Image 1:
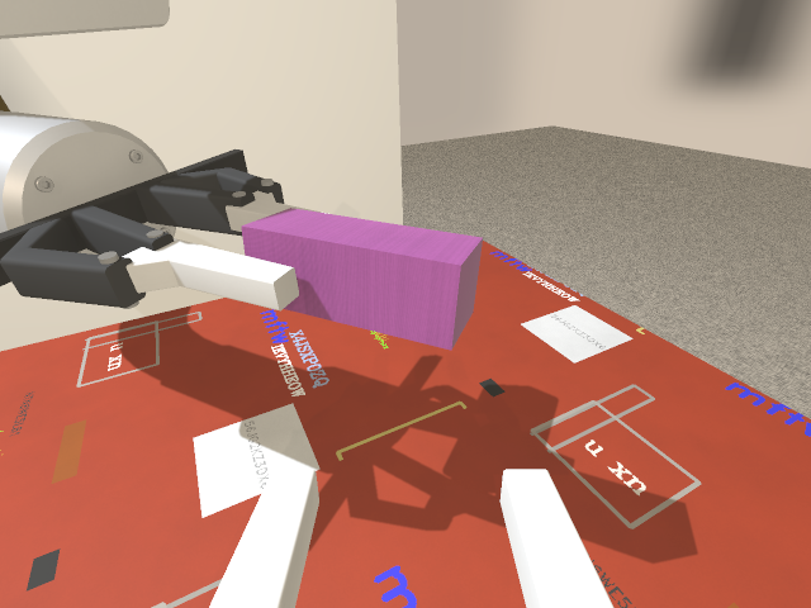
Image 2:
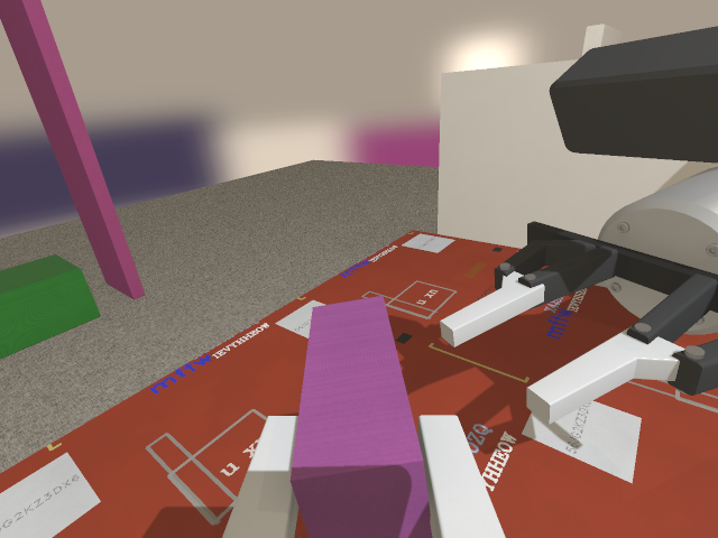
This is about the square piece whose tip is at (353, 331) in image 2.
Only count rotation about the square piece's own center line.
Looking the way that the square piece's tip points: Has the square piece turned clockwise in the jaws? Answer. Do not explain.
No
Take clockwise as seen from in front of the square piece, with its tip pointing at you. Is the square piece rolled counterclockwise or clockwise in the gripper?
Clockwise
